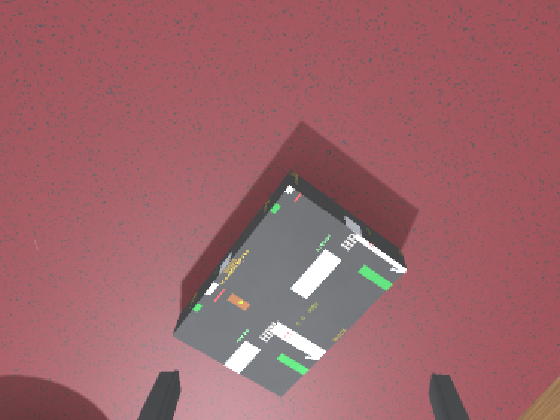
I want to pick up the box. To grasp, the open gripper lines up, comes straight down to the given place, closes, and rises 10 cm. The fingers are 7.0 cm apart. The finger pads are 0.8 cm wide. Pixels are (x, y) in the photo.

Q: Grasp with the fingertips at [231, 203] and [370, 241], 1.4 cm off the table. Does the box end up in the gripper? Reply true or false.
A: false
